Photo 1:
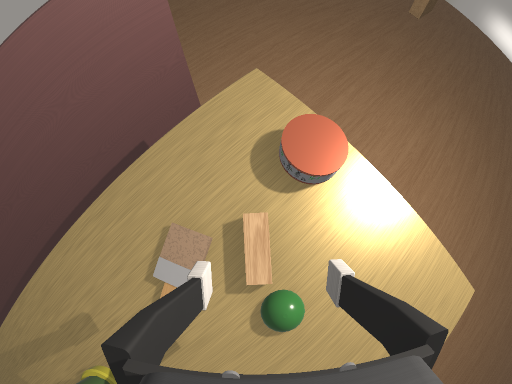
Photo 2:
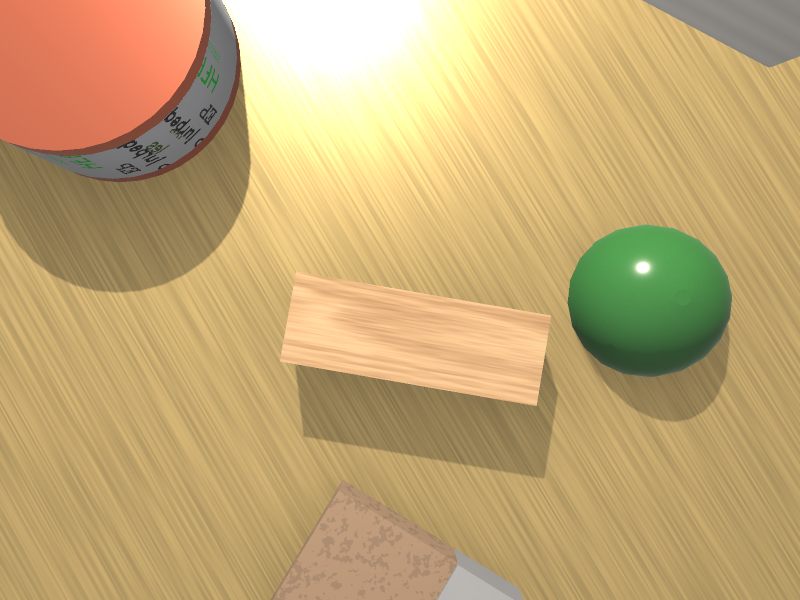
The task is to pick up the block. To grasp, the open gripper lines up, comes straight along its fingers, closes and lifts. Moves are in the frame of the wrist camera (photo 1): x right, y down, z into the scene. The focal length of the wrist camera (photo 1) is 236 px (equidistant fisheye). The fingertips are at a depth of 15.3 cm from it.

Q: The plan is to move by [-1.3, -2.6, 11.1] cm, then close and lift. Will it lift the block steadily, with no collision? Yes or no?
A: Yes

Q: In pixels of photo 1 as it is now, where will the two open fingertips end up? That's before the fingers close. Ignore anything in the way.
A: [218, 220] and [288, 220]

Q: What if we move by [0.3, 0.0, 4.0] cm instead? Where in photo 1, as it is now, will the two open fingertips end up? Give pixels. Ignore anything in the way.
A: [224, 261] and [317, 259]

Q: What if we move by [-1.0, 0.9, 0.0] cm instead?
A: [198, 288] and [312, 288]

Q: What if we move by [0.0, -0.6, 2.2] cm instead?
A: [216, 259] and [319, 258]

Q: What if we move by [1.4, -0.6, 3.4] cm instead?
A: [236, 256] and [332, 253]
